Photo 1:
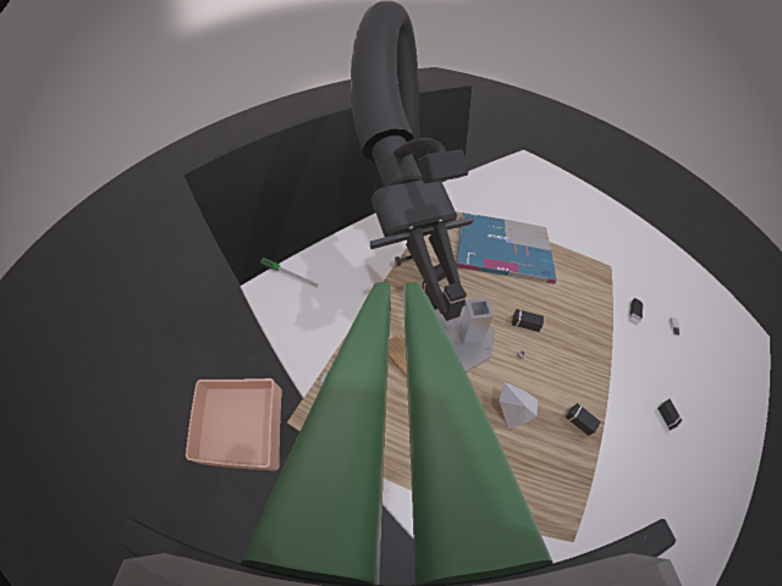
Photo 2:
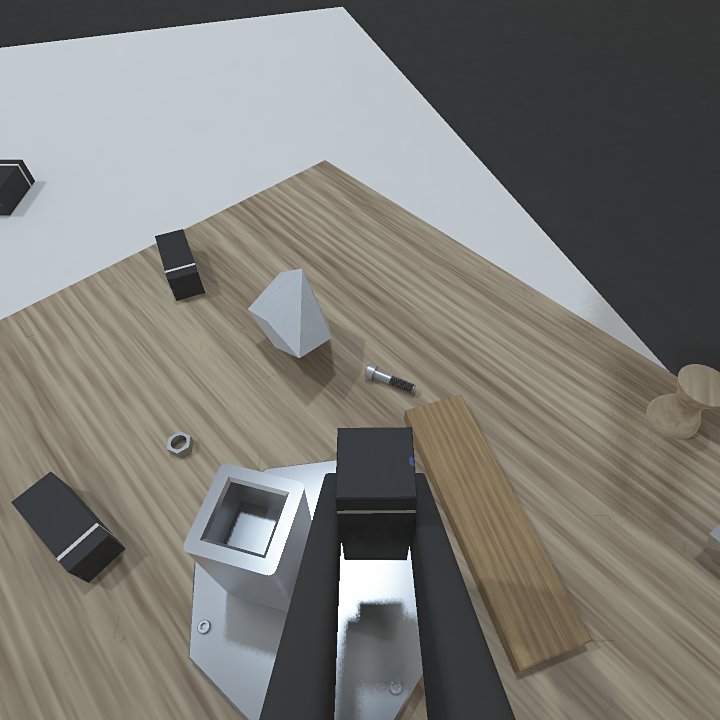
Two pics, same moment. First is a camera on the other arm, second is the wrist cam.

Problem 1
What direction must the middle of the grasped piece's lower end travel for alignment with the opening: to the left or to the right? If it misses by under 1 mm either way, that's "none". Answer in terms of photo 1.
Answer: Right
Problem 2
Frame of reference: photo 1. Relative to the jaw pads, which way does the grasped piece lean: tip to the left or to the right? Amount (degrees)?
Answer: 1° left
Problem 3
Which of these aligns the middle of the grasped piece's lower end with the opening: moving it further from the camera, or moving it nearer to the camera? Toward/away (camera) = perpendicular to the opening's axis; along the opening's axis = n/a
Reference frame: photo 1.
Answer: Further
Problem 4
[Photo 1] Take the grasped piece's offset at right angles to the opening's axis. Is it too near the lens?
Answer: Yes
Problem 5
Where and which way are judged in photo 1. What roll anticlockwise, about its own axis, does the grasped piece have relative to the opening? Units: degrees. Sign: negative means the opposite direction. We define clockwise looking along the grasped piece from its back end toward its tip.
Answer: 15
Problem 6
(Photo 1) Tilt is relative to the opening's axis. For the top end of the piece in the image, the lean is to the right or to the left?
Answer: right
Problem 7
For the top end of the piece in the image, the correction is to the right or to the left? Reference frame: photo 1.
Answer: left
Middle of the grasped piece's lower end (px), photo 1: (449, 313)
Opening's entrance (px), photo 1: (480, 307)
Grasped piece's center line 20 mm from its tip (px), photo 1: (452, 302)
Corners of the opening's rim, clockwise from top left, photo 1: (470, 302), (485, 300), (489, 313), (474, 314)
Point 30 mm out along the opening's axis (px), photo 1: (485, 290)
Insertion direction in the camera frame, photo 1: [0.02, 0.63, 0.78]
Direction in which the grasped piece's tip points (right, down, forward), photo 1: [-0.01, 0.61, 0.79]
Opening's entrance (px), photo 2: (245, 515)
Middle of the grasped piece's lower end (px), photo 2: (375, 529)
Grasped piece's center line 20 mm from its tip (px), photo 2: (375, 500)
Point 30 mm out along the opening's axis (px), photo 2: (222, 471)
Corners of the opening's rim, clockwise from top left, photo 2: (230, 480), (284, 494), (263, 553), (204, 537)
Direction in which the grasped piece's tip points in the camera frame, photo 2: [0.02, 0.63, 0.78]
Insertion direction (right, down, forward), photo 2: [0.00, 0.60, 0.80]
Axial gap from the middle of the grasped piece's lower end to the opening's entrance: 2.5 mm
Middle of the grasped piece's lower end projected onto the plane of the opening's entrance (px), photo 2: (374, 532)
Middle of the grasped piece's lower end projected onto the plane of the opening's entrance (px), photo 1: (449, 314)
